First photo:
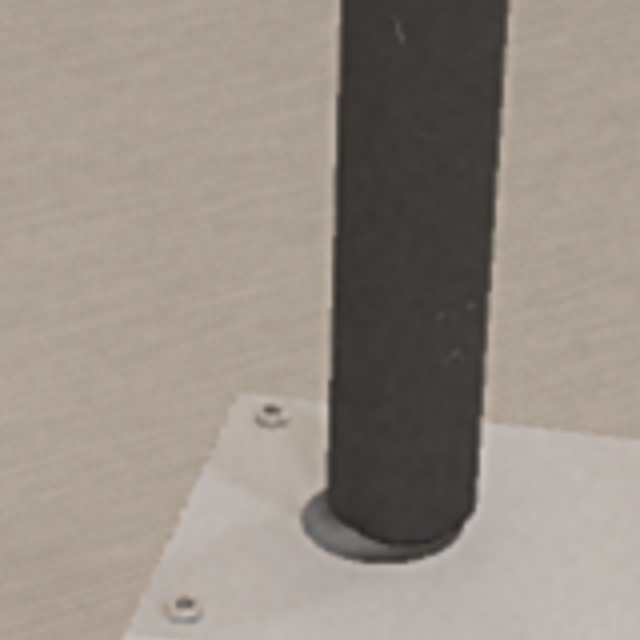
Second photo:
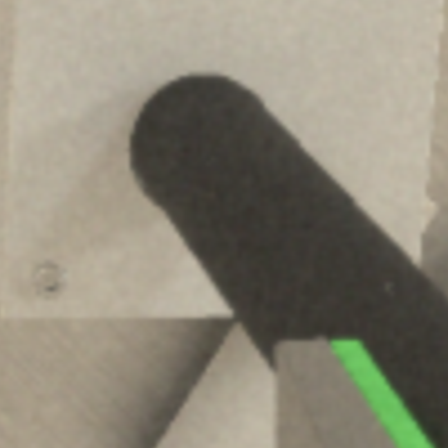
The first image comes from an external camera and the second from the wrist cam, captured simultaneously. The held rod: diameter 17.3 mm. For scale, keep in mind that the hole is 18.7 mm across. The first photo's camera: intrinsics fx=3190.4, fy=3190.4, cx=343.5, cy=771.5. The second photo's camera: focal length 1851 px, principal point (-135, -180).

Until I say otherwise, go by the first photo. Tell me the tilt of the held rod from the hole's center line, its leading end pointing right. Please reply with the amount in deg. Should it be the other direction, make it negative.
-1
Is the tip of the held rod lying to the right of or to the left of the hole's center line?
Right
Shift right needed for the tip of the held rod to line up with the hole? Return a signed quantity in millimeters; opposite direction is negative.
-2
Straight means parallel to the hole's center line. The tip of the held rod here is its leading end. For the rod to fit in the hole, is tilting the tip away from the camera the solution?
No
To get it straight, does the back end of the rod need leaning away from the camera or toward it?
Away from the camera
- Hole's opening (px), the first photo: (382, 519)
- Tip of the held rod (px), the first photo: (400, 512)
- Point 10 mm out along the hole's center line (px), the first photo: (384, 444)
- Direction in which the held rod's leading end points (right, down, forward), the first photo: [-0.03, 0.77, 0.63]
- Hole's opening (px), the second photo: (203, 148)
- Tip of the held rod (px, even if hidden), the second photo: (195, 135)
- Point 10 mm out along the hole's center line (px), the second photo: (224, 179)
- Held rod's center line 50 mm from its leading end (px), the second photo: (337, 310)
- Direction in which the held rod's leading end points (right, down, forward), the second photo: [-0.10, -0.18, 0.98]
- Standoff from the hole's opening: 0 mm
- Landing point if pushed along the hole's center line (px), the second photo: (194, 133)
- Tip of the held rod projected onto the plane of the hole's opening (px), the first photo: (400, 515)
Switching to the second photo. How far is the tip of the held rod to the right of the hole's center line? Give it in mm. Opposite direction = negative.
-1
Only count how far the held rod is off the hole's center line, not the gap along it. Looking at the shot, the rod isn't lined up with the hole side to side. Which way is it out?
Left
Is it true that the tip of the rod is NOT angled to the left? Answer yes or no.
no
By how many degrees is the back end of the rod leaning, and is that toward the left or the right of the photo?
2°, toward the right.
